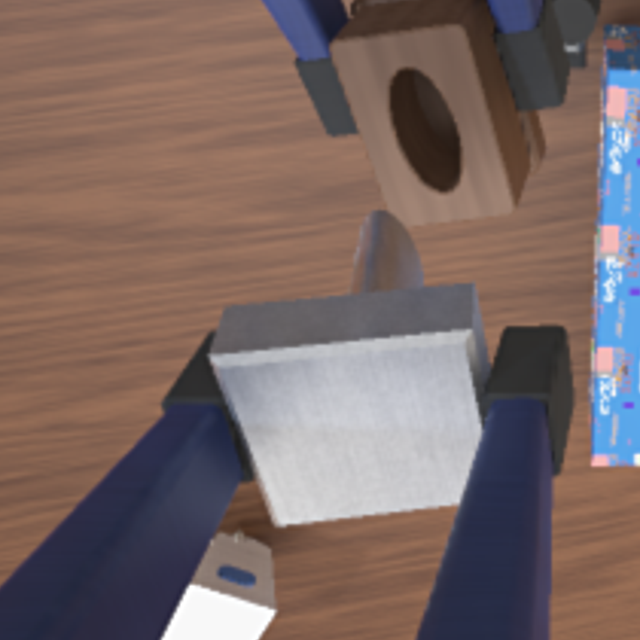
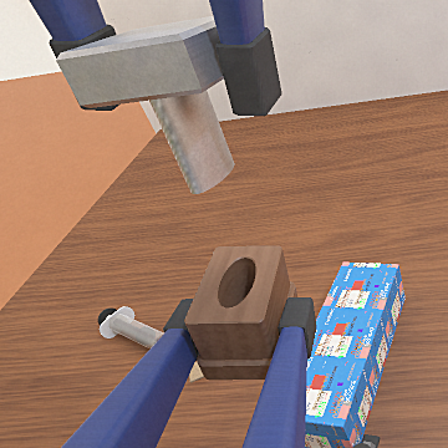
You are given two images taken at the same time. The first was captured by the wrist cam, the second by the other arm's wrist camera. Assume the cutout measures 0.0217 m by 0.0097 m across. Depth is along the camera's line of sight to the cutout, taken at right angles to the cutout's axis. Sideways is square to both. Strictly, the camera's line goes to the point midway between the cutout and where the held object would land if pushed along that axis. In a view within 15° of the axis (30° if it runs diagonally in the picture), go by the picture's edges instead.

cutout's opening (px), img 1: (426, 132)
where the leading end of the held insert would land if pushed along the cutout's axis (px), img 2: (240, 265)
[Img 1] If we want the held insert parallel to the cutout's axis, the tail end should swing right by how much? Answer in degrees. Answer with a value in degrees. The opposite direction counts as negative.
-10
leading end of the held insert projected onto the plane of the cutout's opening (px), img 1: (440, 170)
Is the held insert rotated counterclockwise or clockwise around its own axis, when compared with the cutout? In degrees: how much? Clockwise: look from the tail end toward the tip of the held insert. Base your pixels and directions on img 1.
clockwise, 8°
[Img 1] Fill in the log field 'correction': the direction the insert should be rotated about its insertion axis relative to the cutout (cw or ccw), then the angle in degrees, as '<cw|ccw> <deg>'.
ccw 8
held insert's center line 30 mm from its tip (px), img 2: (159, 46)
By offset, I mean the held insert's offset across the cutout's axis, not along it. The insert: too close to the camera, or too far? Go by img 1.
Too far
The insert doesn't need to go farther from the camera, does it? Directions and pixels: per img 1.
No, it doesn't.
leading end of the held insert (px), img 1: (392, 268)
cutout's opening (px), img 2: (237, 280)
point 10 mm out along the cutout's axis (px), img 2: (228, 253)
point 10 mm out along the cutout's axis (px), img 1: (410, 161)
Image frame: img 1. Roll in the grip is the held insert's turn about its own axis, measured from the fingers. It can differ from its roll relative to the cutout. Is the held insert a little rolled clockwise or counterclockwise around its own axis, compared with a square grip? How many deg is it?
0°
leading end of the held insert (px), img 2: (213, 176)
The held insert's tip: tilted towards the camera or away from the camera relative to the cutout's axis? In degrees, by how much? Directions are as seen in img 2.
towards, 9°
